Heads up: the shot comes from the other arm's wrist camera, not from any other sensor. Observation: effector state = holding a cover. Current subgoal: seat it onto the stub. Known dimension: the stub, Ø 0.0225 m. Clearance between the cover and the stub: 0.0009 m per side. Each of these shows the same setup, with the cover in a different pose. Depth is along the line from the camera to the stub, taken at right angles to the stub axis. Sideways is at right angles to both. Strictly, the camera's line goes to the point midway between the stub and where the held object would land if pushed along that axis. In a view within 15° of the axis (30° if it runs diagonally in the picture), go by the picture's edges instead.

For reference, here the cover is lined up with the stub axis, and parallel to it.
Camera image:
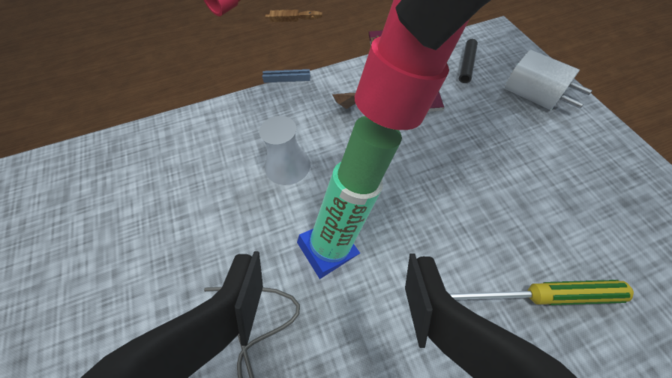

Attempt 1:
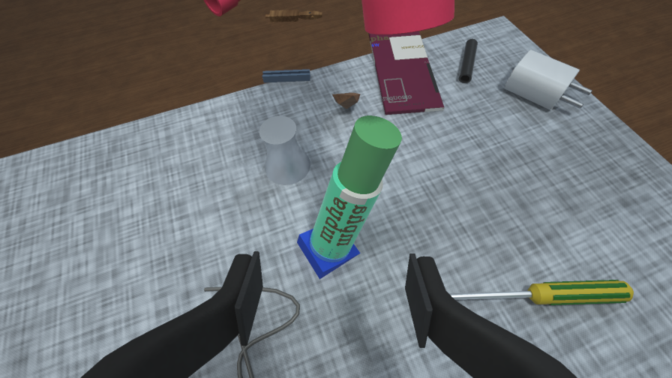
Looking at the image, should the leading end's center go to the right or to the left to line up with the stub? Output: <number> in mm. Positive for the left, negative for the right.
-5.4
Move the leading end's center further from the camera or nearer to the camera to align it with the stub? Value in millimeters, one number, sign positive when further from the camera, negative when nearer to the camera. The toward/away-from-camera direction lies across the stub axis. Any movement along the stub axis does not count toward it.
-0.4
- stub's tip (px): (378, 131)

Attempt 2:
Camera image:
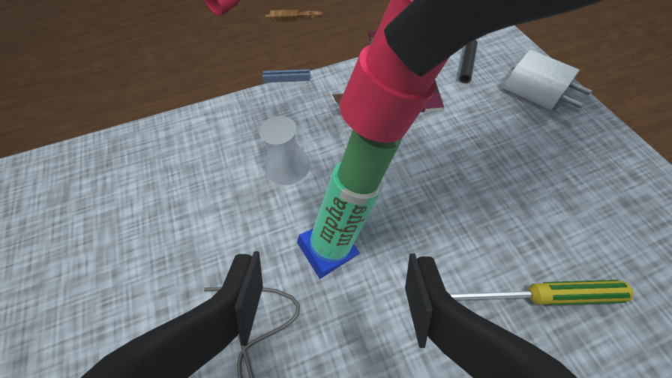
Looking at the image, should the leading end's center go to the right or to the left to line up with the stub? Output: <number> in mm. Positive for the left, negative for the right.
-4.5
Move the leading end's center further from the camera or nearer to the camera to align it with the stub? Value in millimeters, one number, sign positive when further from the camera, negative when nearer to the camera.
5.3
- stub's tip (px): (378, 131)

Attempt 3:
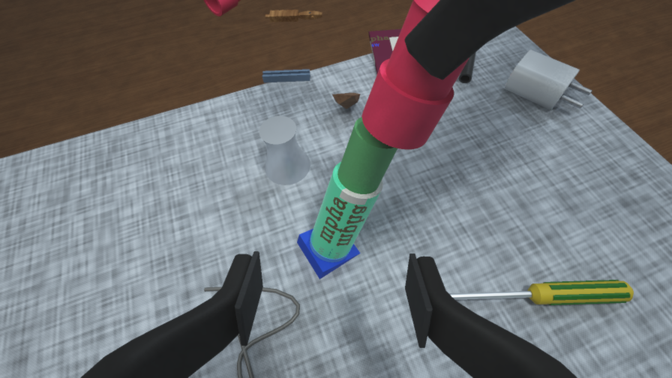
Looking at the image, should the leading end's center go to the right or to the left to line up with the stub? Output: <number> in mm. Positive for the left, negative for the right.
5.6
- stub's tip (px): (378, 131)

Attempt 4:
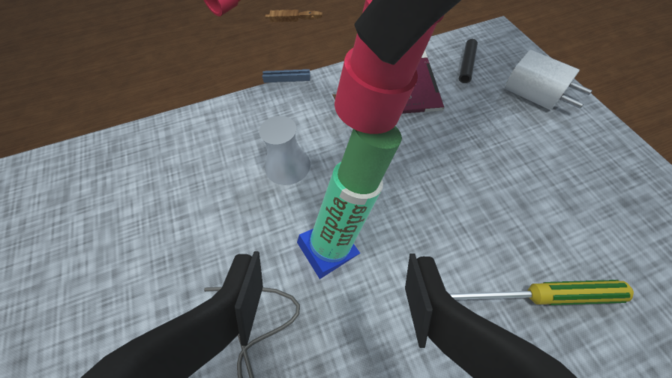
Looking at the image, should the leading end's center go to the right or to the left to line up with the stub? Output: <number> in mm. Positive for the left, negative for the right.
-8.6
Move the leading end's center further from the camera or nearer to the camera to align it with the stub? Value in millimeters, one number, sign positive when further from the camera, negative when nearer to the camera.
-7.5
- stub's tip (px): (378, 131)

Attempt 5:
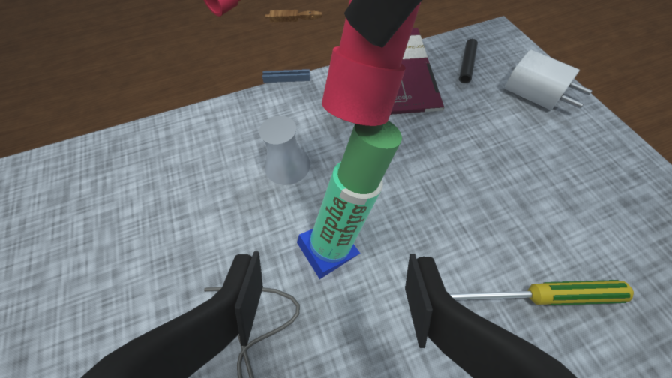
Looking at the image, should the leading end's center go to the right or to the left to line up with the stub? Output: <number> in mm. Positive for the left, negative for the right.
-13.1
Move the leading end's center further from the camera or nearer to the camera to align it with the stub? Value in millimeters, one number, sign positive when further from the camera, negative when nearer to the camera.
-1.5
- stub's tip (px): (378, 131)

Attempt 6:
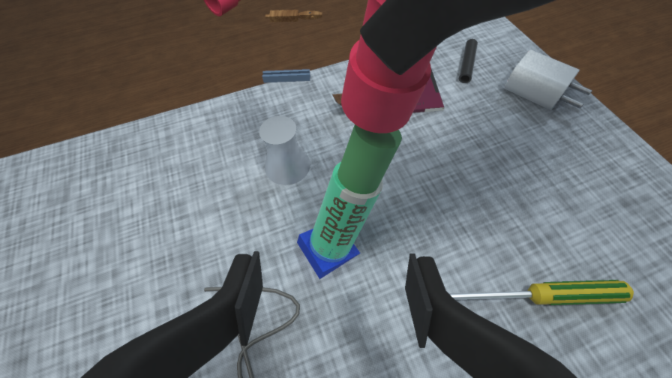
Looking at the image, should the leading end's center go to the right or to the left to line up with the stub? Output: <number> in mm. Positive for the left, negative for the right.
-5.2
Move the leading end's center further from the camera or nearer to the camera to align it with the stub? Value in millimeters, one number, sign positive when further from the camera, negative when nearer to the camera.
-0.2
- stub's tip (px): (378, 131)

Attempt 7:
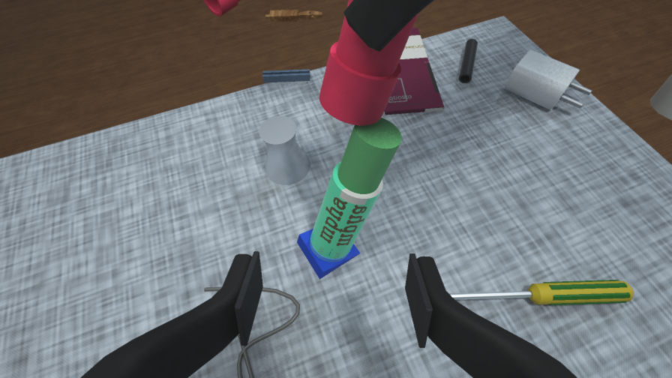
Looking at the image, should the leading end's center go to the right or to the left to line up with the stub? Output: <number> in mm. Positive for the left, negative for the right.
-16.0
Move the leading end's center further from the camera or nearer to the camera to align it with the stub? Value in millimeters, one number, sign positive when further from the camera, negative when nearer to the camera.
-8.6
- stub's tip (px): (378, 131)
